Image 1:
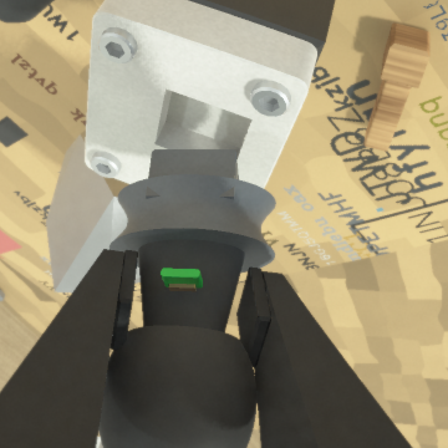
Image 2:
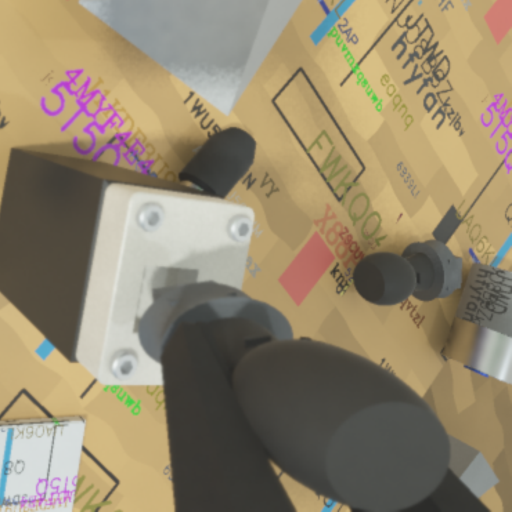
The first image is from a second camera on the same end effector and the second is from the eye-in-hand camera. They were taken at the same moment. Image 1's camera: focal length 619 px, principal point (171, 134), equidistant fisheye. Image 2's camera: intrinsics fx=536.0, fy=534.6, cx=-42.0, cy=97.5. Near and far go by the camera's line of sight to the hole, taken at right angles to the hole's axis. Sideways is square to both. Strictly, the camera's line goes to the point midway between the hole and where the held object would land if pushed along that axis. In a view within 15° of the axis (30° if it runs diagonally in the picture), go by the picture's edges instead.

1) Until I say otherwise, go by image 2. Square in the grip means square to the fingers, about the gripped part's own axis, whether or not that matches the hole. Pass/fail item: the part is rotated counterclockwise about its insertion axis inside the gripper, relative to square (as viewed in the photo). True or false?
True
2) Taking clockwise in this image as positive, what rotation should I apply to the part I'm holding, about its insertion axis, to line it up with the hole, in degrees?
+16°
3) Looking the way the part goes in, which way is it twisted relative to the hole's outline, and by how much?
Counterclockwise, 16°
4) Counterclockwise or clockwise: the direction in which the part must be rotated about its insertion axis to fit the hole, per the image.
clockwise
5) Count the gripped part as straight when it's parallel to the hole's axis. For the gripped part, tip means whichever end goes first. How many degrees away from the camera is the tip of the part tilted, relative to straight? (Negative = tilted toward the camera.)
14°
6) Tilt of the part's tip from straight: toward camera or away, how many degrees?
Away, 14°
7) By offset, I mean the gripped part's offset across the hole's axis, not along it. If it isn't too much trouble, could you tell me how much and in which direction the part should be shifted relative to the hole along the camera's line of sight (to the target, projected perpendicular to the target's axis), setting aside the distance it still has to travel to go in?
2 mm away from the camera
